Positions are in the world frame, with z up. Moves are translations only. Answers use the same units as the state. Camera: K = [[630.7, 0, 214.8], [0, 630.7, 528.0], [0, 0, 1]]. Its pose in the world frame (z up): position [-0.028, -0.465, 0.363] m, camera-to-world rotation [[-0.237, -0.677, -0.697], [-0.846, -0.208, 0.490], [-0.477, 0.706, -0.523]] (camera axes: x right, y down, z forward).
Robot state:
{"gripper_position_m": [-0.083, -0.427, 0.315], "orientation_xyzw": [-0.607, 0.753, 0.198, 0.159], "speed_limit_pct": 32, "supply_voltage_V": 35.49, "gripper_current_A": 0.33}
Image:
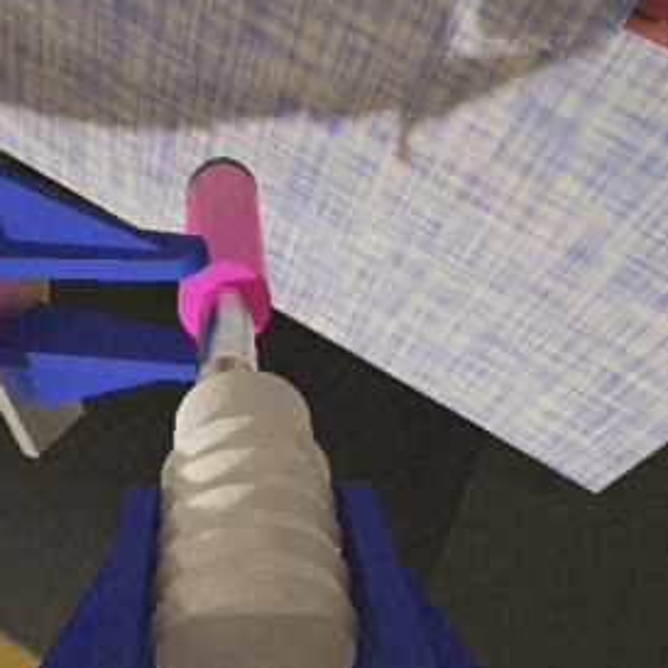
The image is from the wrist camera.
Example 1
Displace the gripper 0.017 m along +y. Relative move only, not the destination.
[0.000, 0.017, 0.000]
